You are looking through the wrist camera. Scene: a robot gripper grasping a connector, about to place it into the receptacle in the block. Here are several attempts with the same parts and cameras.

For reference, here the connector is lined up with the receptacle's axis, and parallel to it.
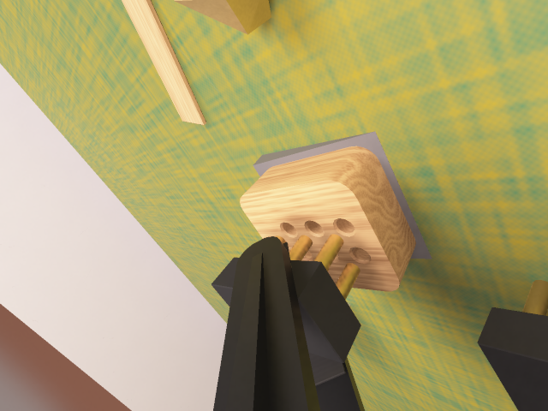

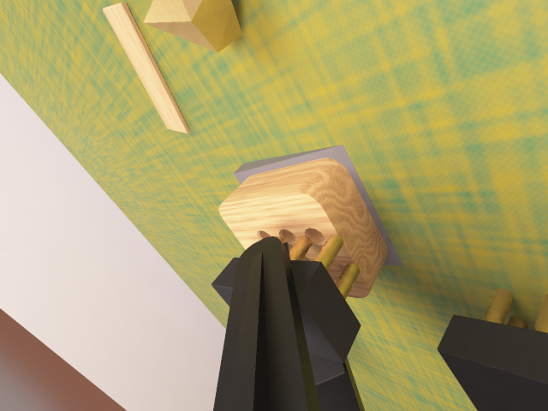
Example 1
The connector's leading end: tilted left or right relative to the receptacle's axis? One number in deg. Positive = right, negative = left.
0
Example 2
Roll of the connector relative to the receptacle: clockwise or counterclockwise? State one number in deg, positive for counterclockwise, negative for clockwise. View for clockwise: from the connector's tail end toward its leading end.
0
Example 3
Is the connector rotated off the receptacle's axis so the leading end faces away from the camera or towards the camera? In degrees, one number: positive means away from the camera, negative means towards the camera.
0
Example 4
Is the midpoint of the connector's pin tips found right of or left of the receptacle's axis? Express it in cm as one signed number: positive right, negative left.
+0.58
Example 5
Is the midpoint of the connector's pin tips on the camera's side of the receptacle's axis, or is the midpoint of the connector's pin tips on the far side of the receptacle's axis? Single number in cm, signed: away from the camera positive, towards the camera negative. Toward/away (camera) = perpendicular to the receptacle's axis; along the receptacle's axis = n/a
-0.64
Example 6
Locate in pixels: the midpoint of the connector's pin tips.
[314, 253]
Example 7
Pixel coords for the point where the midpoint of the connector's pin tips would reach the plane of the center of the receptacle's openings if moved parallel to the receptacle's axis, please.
[316, 251]

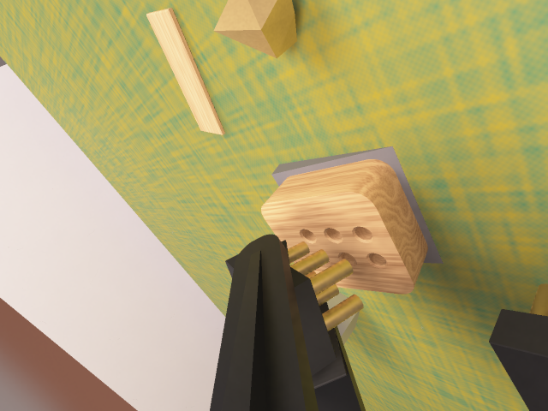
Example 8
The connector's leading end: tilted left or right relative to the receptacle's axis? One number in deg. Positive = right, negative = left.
+26
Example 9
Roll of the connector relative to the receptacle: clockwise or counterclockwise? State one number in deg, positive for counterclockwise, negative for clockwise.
0
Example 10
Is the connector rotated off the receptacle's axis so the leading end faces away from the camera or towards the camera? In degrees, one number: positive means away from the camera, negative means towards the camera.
-6
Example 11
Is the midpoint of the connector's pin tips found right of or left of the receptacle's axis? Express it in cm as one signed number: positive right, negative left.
+0.10
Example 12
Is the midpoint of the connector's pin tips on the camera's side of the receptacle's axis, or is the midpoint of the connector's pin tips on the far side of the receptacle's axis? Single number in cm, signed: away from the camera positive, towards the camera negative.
-0.60
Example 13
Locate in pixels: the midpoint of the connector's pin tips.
[329, 272]
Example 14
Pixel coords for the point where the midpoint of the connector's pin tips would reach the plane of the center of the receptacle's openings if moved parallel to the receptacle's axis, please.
[348, 240]
